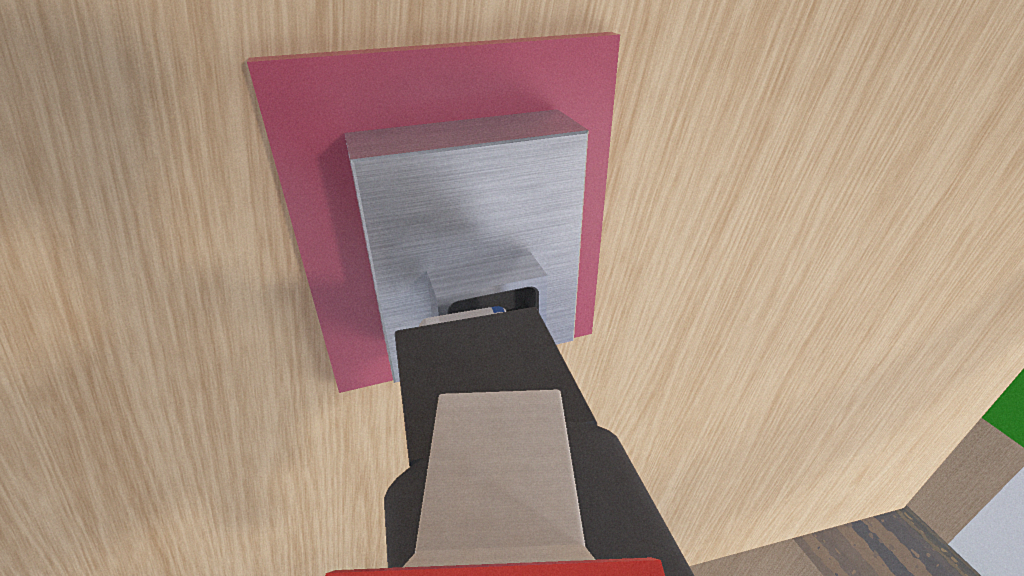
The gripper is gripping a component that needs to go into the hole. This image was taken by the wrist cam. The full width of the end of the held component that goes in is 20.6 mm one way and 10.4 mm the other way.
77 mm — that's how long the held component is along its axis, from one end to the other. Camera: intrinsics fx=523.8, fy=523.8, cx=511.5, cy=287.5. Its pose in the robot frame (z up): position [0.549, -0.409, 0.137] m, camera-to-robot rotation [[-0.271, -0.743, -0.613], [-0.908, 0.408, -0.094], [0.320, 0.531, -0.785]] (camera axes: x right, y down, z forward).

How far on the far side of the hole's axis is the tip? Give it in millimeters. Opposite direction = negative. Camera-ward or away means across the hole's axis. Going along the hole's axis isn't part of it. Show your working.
Tip at (463, 328), hole at (494, 315)
Gap along the axis ≈ 2.8 mm
Pushed straight in, it lands at (460, 322)
Its miss has a component of 8.3 px toward the camera
Scale that way ≈ 3.14 px/mm
Offset = 8.3 / 3.14 = 2.6 mm
Answer: -2.6
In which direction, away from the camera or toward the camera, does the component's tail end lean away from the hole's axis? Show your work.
If it were straight, the component would be seen about 40° from end-on
It's seen about 37° from end-on
Its tail end leans 40 - 37 = 3° toward the camera, so its tip points away from the camera
Answer: toward
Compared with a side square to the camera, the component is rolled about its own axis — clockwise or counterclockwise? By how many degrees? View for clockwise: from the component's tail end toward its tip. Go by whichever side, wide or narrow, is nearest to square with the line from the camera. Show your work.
Across its tip, its midline runs from (422, 336) to (503, 322)
Square to the camera, that would run from (423, 341) to (502, 316)
So it's rolled about 9° clockwise
Answer: clockwise, 9 degrees
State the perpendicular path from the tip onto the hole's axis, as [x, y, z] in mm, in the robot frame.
[-2.5, -8.3, 0.0]
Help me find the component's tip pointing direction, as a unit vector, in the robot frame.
[-0.05, -0.06, -1.00]
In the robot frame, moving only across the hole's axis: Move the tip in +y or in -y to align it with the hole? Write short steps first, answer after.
Move right ≈ 8.2 mm, along [0.02, -1.00, 0.00]
Move away from the camera ≈ 2.6 mm, along [-1.00, -0.02, 0.00]
y: 8.2 × -1.0 + 2.6 × -0.02 = -8.3 mm
Answer: -y
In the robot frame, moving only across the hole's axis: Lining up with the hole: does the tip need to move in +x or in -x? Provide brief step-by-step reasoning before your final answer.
Move right ≈ 8.2 mm, along [0.02, -1.00, 0.00]
Move away from the camera ≈ 2.6 mm, along [-1.00, -0.02, 0.00]
x: 8.2 × 0.02 + 2.6 × -1.0 = -2.4 mm
Answer: -x
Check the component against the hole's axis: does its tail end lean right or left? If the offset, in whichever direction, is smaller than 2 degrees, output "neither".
left
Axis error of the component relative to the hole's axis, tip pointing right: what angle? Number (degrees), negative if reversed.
3
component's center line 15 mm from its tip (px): (475, 369)
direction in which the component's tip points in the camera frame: [-0.25, -0.51, 0.82]
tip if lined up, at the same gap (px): (498, 321)
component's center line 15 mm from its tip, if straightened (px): (480, 369)
